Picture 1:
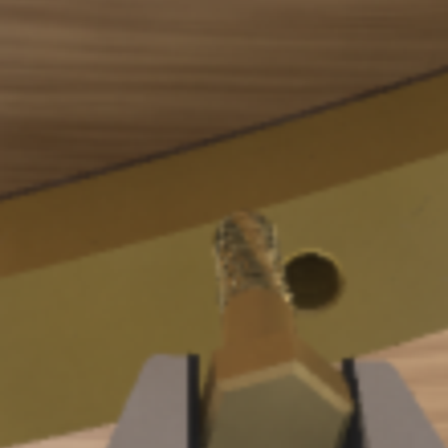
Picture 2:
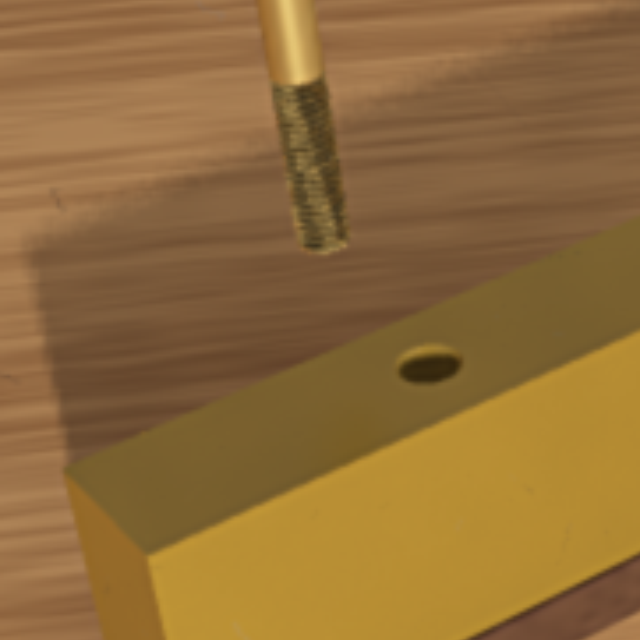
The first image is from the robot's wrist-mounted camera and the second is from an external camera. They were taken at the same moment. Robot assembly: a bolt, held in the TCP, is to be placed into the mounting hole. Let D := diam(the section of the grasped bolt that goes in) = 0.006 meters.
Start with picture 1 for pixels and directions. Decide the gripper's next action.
Shift the bolt 5.2 mm to the right and 11.0 mm away from the viewer. Then guide it straight in.
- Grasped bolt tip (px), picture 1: [244, 238]
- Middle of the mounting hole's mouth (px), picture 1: [309, 283]
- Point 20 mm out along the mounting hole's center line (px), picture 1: [332, 361]
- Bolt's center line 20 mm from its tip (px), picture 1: [257, 320]
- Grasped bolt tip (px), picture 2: [324, 239]
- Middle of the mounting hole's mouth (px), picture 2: [428, 364]
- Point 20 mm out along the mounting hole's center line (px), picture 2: [407, 202]
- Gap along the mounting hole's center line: 12.4 mm
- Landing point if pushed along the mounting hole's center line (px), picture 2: [339, 336]
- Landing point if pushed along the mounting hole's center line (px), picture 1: [237, 198]
